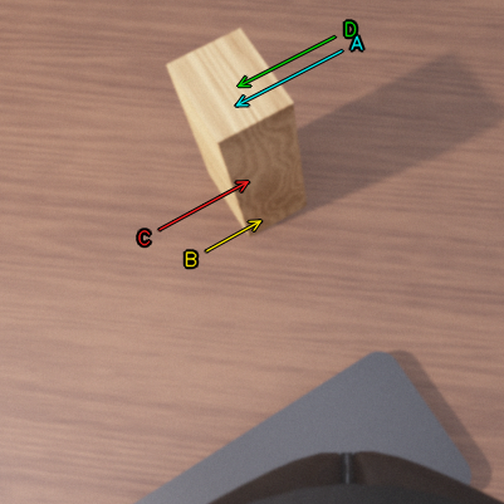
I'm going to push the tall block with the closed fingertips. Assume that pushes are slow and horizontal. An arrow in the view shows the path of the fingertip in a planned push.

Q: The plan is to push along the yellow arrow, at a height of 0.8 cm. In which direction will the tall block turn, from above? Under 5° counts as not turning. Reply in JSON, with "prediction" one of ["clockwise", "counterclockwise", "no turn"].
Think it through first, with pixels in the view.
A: The push goes from [206, 251] to [260, 221].
In the view, it goes mostly right.
The center of mass is at [245, 143]. Projected to the push's height, it's at [255, 182].
The push's line passes below the center of mass.
Pushing right, below the center of mass, turns it counterclockwise.
Answer: {"prediction": "counterclockwise"}
